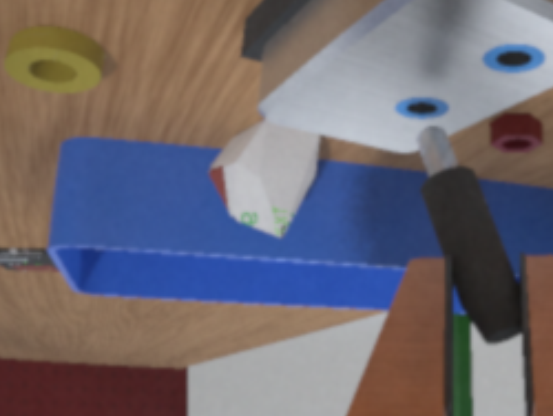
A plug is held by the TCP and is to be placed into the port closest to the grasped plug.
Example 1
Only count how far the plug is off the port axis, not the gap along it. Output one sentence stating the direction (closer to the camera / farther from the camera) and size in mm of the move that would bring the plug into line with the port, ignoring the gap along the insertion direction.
Move it 2 mm farther from the camera.
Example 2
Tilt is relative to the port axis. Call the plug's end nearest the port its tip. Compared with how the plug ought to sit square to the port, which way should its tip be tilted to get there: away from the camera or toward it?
Toward it
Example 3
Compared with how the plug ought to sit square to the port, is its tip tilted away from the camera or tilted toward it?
Away from the camera
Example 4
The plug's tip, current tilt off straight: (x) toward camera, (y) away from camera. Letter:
y
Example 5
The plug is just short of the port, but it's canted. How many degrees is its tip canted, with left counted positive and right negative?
+16.8°
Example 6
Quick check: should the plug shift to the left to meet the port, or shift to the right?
It should shift to the left.
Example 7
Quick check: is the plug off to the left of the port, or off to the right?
It's off to the right.
